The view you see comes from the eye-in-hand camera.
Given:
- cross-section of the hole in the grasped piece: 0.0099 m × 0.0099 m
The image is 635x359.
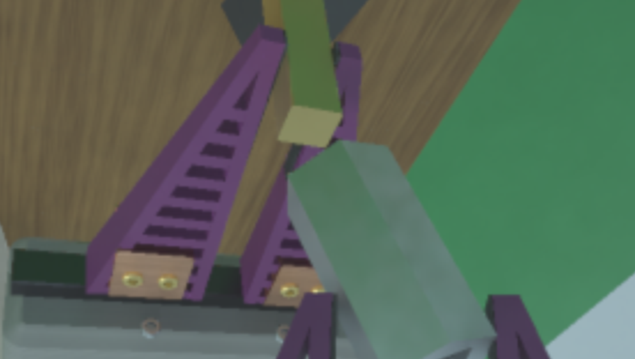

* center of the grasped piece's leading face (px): [335, 178]
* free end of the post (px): [309, 127]
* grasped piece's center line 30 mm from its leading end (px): [413, 325]
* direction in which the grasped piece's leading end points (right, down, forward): [-0.42, -0.82, 0.40]
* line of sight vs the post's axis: 49 deg
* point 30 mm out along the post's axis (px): [329, 270]
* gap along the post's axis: 13.5 mm
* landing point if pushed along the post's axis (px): [326, 117]

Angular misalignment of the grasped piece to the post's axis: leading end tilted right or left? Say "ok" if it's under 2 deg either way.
left

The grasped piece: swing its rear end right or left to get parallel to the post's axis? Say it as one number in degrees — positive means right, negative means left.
-16

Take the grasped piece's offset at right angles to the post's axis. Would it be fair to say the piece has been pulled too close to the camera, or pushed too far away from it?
pulled

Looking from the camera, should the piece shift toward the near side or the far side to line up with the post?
Far side

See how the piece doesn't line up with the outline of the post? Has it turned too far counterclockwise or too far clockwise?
counterclockwise

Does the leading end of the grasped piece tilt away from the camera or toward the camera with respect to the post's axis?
toward

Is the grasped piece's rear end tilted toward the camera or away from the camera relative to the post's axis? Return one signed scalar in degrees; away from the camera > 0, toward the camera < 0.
+2

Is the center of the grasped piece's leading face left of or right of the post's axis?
right
